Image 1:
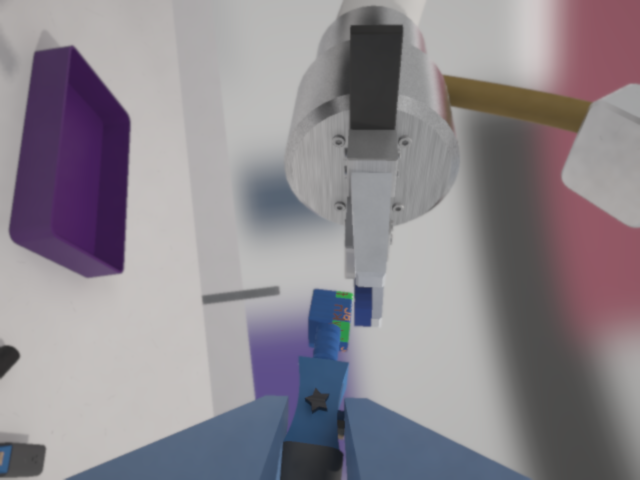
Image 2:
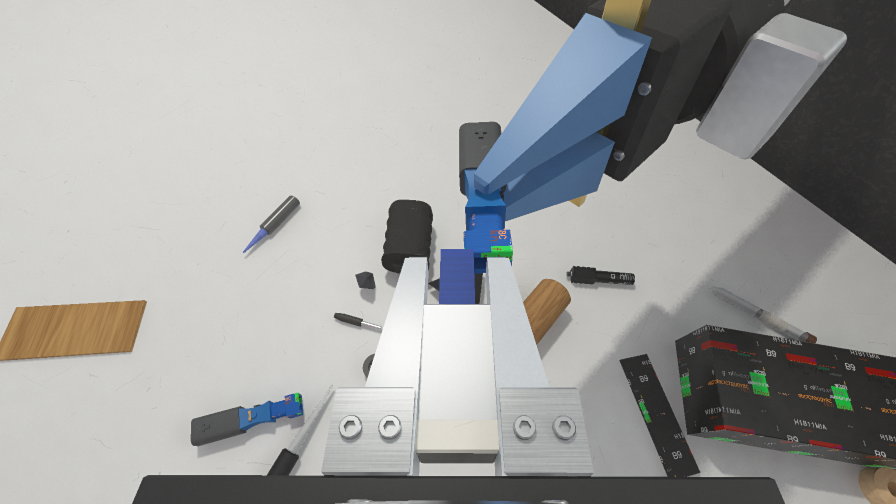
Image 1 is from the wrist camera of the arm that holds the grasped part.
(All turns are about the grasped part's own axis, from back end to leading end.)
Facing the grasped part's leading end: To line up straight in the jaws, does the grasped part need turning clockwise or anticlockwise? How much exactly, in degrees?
0°
